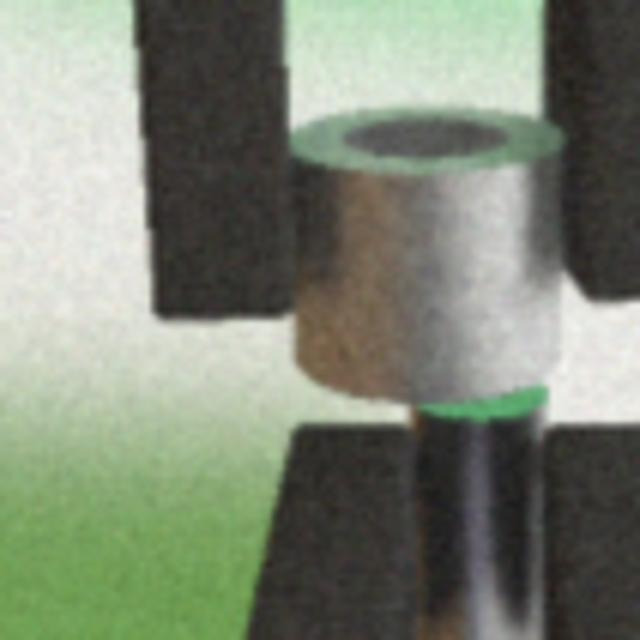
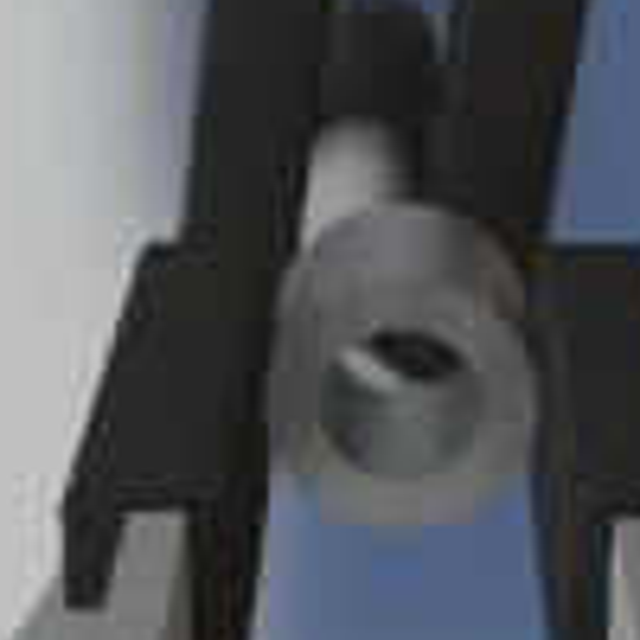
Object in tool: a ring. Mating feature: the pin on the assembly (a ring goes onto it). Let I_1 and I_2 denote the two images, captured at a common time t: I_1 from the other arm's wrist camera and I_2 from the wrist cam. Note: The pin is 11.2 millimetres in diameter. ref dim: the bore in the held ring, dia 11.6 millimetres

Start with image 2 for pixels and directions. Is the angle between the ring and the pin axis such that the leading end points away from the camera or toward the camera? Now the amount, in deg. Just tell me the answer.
Away, 1 degree

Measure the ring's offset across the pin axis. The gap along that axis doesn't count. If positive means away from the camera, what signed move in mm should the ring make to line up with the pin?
+11 mm

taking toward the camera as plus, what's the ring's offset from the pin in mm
+11 mm
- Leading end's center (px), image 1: (428, 358)
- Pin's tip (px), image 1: (478, 393)
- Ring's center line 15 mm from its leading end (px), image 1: (425, 152)
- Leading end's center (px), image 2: (401, 321)
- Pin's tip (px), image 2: (338, 410)
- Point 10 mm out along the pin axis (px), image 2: (333, 465)
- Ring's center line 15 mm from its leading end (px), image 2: (400, 400)
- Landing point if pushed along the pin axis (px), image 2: (402, 288)
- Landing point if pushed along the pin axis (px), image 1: (428, 445)

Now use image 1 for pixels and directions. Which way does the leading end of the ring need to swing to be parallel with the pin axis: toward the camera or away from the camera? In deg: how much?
Toward, 1 degree
